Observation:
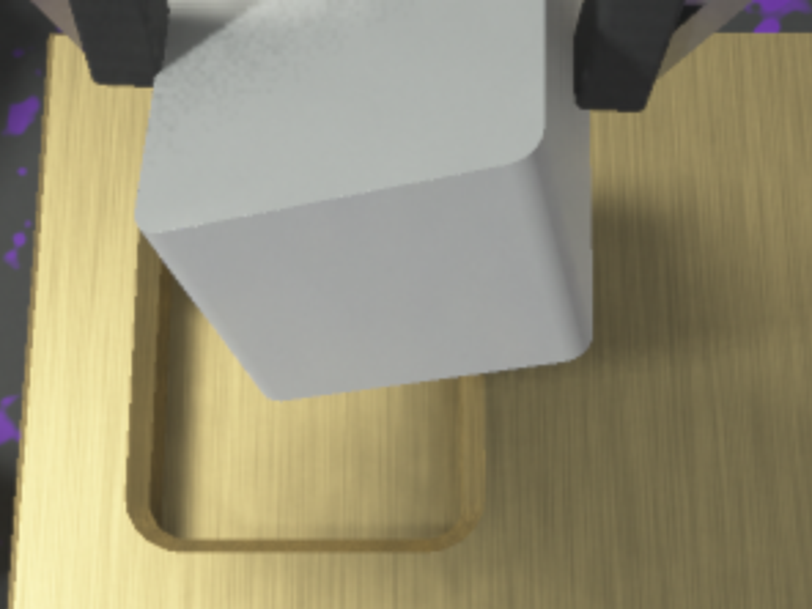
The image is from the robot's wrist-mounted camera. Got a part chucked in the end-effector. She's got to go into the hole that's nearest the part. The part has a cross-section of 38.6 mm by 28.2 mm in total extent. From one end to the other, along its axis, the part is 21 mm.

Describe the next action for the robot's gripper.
Tilt the part's back end 17 degrees right and 9 degrees toward the camera, pivoting on its bottom. Move the part 11.8 mm left and 2.8 mm toward the camera. Then push it straight in.
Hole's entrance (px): (307, 336)
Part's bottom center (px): (426, 190)
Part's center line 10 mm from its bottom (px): (391, 100)
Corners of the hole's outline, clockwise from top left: (161, 153), (460, 153), (466, 533), (143, 533)
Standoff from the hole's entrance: 19.4 mm
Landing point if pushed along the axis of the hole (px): (420, 305)
